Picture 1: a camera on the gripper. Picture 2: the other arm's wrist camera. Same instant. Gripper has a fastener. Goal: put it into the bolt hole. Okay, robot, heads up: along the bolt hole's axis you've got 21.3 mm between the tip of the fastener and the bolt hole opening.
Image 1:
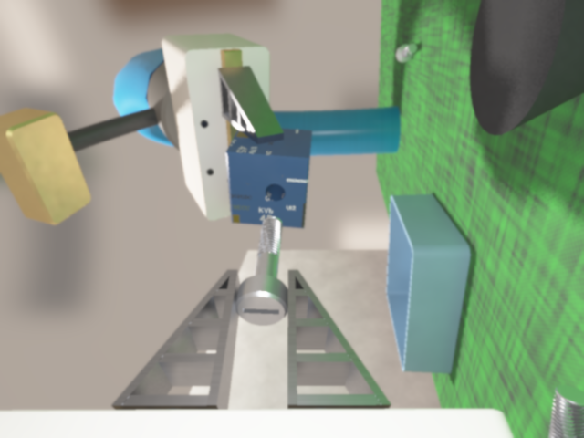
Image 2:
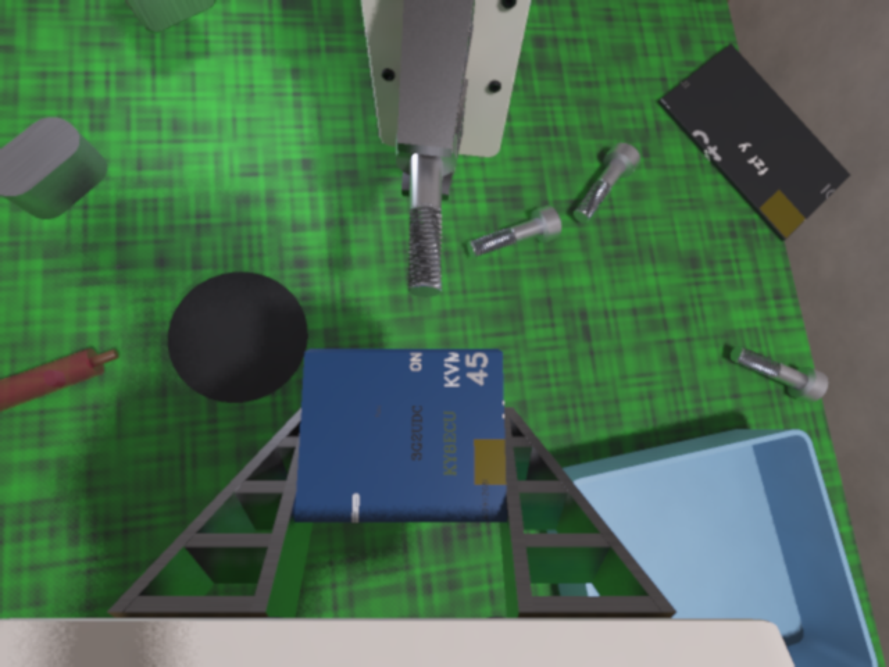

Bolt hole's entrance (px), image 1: [275, 192]
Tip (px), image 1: [272, 224]
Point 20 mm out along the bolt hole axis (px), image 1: [270, 214]
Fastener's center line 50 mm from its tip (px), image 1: [261, 308]
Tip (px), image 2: [424, 291]
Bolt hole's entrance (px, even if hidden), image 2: [406, 364]
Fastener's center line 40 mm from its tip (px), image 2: [426, 168]
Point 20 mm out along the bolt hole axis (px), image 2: [407, 294]
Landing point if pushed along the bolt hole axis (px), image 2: [424, 365]
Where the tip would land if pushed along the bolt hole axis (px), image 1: [277, 200]
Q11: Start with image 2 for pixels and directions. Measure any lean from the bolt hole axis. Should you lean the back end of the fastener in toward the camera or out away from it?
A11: toward
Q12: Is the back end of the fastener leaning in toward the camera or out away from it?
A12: away
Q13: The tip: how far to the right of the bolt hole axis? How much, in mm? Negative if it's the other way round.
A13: 5
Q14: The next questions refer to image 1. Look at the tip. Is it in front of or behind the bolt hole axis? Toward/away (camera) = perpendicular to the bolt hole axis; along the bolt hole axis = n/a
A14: Behind
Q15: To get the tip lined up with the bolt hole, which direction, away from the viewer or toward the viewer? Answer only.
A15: Toward
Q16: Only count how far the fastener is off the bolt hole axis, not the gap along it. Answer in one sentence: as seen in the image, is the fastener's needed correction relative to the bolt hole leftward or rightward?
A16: Its needed correction is leftward.
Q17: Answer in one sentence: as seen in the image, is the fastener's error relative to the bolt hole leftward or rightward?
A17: Its error is rightward.
